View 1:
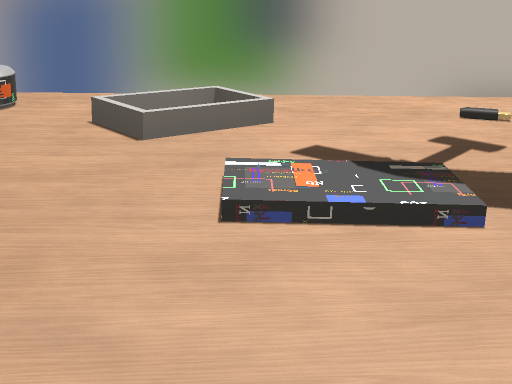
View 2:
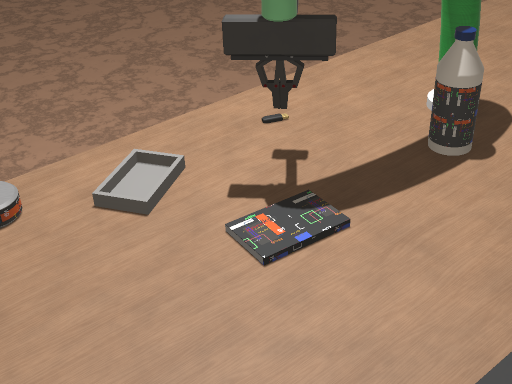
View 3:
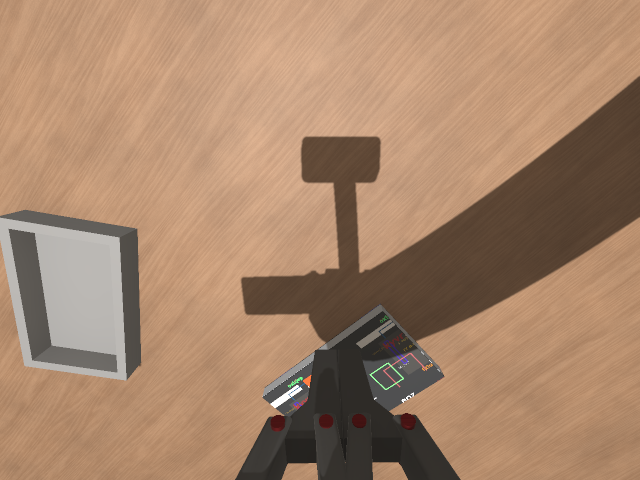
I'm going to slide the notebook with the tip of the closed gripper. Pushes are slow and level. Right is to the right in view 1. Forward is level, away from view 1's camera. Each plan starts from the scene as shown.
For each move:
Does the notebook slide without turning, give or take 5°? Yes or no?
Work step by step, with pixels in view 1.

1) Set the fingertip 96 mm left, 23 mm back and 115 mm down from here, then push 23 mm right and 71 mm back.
Center of mass: [342, 189]
Path: [288, 153] to [330, 181]
The line of the push goes through the center of mass.
That leaves almost no lever to turn it.
Answer: Yes

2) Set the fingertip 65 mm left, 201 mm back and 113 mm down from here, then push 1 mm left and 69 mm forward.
Center of mass: [342, 189]
Path: [368, 240] to [348, 197]
The line of the push goes through the center of mass.
That leaves almost no lever to turn it.
Answer: Yes
